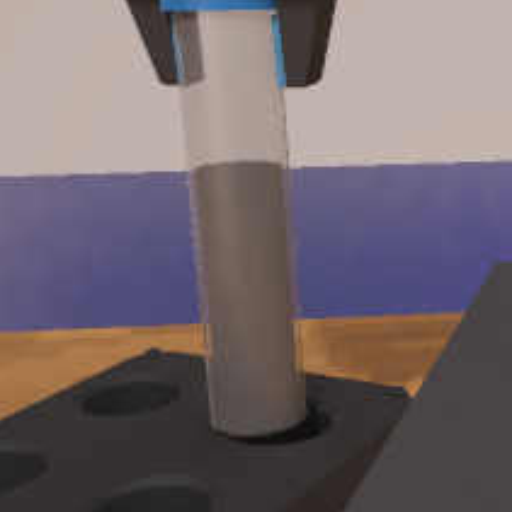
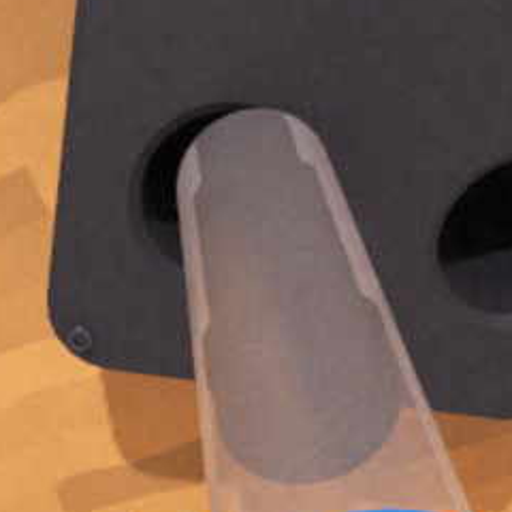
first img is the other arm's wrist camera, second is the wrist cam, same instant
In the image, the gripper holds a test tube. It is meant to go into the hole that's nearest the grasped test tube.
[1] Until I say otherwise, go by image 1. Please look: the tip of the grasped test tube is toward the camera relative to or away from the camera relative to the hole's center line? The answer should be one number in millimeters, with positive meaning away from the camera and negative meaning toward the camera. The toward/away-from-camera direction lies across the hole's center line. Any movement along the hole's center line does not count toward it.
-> 0
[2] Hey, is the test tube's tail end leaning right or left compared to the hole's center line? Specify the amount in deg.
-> right, 1°
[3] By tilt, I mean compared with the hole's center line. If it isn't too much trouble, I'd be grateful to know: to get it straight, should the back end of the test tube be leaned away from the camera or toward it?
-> Toward
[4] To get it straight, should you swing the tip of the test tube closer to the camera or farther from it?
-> farther
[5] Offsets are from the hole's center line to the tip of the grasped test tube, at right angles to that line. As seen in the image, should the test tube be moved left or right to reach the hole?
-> Right
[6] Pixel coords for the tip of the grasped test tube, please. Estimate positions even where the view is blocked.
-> (259, 421)
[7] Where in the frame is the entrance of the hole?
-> (280, 420)
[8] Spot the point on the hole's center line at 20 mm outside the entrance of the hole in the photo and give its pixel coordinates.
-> (273, 335)
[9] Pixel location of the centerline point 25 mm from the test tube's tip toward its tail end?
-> (250, 312)
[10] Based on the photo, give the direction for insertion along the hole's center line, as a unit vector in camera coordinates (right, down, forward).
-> [0.01, 0.95, 0.31]
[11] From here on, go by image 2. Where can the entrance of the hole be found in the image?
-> (223, 201)
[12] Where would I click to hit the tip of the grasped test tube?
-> (253, 184)
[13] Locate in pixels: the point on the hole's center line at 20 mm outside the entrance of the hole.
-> (233, 260)
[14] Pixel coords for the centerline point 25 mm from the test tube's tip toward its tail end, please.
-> (273, 266)
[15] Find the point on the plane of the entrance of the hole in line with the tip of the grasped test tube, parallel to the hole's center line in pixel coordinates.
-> (252, 183)
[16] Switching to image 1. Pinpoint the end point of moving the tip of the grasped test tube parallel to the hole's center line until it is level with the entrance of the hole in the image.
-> (259, 423)
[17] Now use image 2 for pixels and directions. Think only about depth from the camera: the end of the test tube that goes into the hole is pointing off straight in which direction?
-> Toward the camera
